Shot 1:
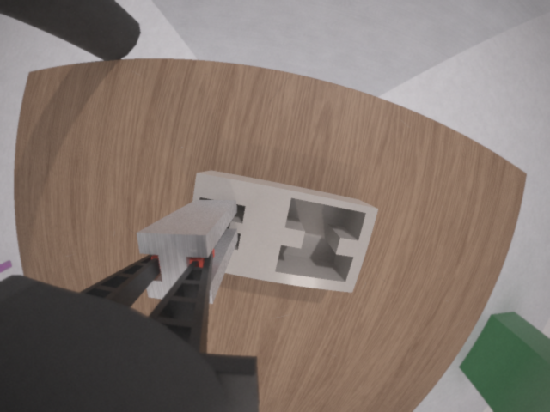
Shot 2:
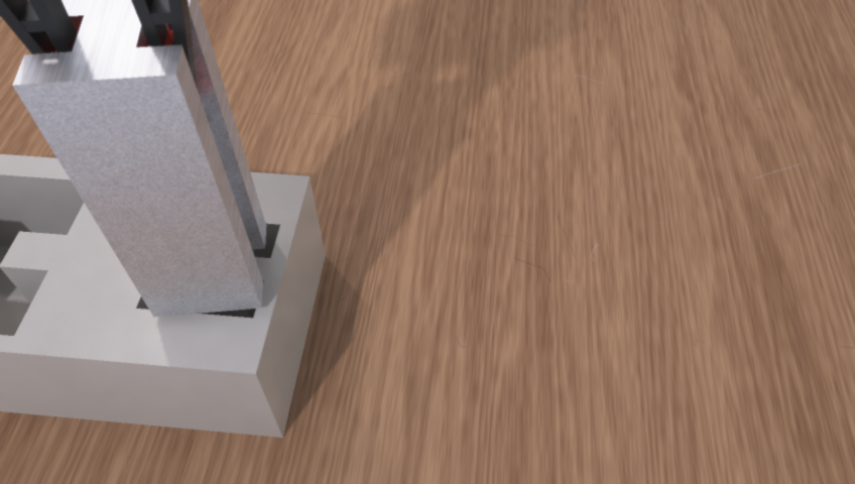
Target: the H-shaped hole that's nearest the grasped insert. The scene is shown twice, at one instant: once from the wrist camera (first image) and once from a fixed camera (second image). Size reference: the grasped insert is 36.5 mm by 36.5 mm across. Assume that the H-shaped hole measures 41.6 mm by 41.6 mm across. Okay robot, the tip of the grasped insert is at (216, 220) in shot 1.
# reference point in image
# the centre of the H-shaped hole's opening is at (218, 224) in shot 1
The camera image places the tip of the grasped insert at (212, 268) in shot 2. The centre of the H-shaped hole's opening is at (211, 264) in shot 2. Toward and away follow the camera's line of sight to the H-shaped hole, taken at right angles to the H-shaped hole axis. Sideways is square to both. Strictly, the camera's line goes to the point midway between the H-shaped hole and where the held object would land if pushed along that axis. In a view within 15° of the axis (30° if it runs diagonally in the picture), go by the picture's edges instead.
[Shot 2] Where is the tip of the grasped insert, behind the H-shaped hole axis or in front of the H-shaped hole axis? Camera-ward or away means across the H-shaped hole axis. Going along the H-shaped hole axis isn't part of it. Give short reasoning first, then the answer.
Shot 2: tip at (212, 268), H-shaped hole at (211, 264)
Shot 1: tip at (216, 220), H-shaped hole at (218, 224)
Let g be the gap along the axis, d the offset away from shot 2's camera, and s the offset to the right in shot 2
s ≈ -0.2 mm
In shot 2 it looks -1.6 mm out along the axis: 0.63 g + 0.78 d = -1.6
In shot 1 it looks -3.6 mm across the axis (right is positive): 0.89 d - 0.45 s = -3.6
Solving: g = 2.6 mm, d = -4.1 mm
Final answer: in front

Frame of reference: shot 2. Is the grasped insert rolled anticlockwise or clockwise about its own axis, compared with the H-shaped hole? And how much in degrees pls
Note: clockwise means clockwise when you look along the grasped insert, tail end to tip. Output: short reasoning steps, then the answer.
Across its tip, its midline runs from (160, 273) to (264, 264)
Matched to the H-shaped hole, that would run from (163, 265) to (262, 272)
So it's rolled about 11° anticlockwise
Final answer: anticlockwise, 11°

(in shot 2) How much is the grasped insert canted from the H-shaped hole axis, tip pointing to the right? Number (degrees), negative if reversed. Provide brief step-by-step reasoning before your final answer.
Tip at (212, 268)
50 mm back along its center line: (171, 173)
If it were straight, that would be at (172, 172)
The difference has a component of 1.0 px to the left
At about 3.48 px/mm, that's 1.0 / 3.48 = 0.3 mm
Its tail end leans asin(0.3 / 50) = 0° that way
Final answer: 0
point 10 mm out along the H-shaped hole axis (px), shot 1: (216, 227)
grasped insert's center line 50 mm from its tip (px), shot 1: (200, 238)
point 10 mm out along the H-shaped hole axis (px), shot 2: (204, 248)
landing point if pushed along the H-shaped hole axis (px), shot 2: (214, 272)
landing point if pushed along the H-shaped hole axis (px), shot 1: (217, 219)

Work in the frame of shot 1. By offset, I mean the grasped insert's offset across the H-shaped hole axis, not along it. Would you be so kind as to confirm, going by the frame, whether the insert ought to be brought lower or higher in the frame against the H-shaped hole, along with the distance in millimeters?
Lower, 3.8 mm

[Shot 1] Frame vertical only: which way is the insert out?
Toward the top
